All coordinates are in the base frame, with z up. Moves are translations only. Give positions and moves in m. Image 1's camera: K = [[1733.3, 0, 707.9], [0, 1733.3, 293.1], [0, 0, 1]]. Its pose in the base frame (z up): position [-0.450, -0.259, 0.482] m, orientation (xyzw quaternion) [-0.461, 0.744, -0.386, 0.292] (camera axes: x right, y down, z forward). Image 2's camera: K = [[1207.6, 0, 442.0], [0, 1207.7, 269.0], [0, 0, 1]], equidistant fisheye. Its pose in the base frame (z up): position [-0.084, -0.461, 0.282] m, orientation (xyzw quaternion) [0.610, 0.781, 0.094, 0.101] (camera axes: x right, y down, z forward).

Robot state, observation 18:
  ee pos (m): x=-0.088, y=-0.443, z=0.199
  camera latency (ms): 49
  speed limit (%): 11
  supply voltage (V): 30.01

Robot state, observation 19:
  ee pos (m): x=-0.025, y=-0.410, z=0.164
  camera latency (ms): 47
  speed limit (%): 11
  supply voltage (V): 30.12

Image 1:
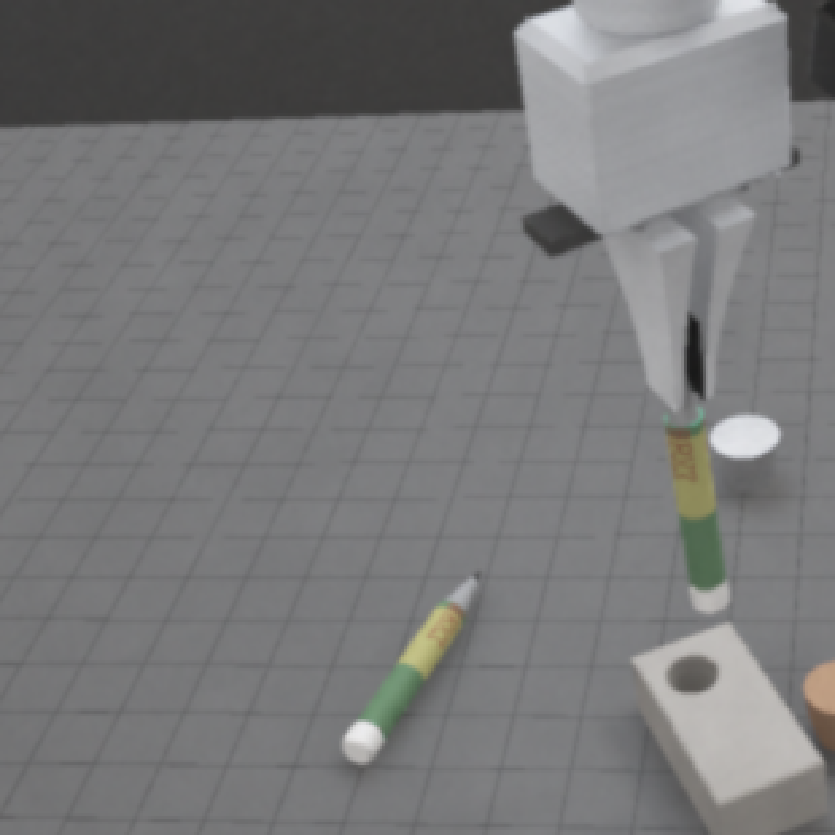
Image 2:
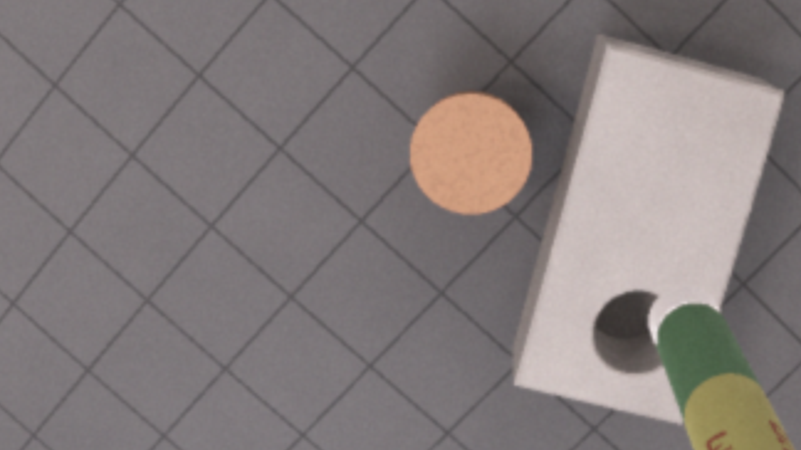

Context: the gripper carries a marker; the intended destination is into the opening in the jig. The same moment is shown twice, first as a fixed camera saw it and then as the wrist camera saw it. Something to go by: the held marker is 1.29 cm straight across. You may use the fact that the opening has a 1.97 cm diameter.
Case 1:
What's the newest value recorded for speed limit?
11%
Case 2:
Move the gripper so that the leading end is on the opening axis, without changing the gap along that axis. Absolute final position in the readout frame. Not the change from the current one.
x=-0.005, y=-0.407, z=0.164
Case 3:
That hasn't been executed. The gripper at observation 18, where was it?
x=-0.088, y=-0.443, z=0.199
